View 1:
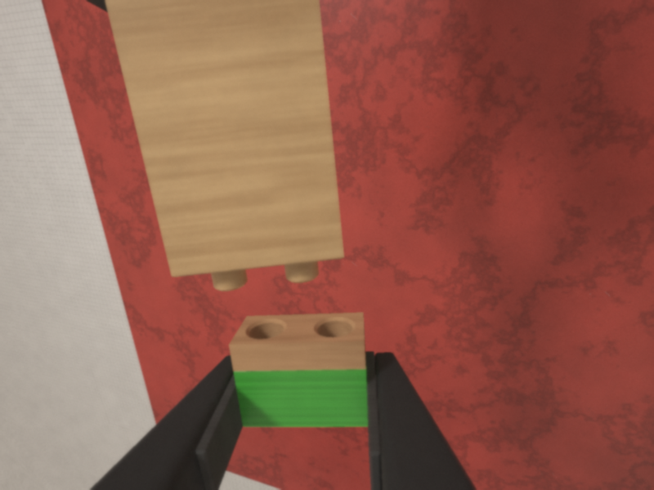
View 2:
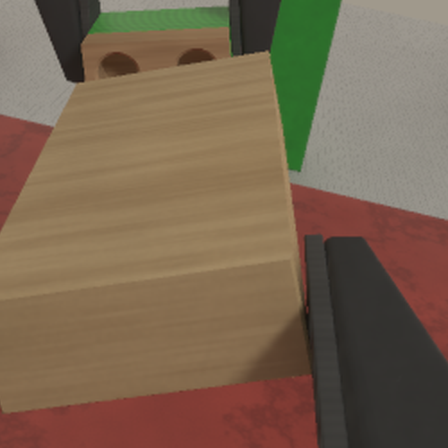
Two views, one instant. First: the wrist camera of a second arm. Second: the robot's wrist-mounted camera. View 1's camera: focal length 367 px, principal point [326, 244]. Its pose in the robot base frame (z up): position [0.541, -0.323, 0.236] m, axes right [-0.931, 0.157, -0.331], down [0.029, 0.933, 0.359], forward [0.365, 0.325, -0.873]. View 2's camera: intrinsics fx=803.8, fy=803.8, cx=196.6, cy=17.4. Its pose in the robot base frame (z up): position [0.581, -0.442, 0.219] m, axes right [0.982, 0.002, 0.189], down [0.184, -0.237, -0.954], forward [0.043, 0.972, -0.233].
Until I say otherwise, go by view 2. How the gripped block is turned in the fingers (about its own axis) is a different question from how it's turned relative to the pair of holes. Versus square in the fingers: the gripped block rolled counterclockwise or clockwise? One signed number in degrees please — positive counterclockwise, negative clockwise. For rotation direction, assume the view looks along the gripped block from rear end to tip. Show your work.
Across its tip, its midline runs from [121, 102] to [243, 82]
Square in the fingers, that would run from [120, 95] to [244, 89]
So it's rolled about 7° counterclockwise
=> +7
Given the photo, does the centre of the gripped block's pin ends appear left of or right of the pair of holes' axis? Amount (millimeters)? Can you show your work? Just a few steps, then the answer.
Tip at [182, 92], pair of holes at [156, 72]
Gap along the axis ≈ 12.9 mm
Pushed straight in, it lands at [187, 69]
Its miss has a component of 28.7 px right
Scale that way ≈ 4.6 px/mm
Offset = 28.7 / 4.6 = 6.2 mm
=> 6.2 mm right
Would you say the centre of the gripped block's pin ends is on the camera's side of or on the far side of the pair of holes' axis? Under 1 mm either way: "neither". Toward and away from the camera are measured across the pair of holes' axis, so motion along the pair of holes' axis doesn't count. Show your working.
View 2: tip at [182, 92], pair of holes at [156, 72]
View 1: tip at [267, 281], pair of holes at [300, 327]
Let g be the gap along the axis, d the offset away from view 2's camera, and s the offset to the right in view 2
s ≈ 6.2 mm
In view 2 it looks 2.3 mm out along the axis: 0.38 g + 0.92 d - 0.04 s = 2.3
In view 1 it looks 11.9 mm out along the axis: 0.88 g + 0.4 d + 0.25 s = 11.9
Solving: g = 12.9 mm, d = -2.6 mm
=> Camera's side
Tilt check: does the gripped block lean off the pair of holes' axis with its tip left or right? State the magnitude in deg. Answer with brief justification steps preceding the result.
Tip at [182, 92]
50 mm back along its center line: [159, 225]
If it were straight, that would be at [150, 228]
The difference has a component of 7.8 px right
At about 7.01 px/mm, that's 7.8 / 7.01 = 1.1 mm
Its rear end leans asin(1.1 / 50) = 1° that way, so its tip points left
=> 1° left
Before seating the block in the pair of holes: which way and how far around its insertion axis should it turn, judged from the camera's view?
clockwise 7°
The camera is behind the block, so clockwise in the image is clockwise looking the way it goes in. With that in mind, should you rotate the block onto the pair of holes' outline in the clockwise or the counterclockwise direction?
Rotate it in the clockwise direction.
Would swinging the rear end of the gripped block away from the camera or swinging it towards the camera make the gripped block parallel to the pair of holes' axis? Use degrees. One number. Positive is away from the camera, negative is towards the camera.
+1
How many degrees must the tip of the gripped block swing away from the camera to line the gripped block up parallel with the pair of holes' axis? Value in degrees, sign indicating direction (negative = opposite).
-1
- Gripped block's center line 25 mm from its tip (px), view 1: [250, 177]
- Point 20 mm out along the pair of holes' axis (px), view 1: [291, 251]
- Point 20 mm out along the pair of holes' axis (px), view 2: [144, 109]
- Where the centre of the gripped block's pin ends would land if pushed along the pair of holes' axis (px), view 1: [273, 329]
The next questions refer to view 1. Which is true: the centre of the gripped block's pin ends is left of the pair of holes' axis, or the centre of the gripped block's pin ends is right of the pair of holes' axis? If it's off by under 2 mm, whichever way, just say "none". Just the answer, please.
Left
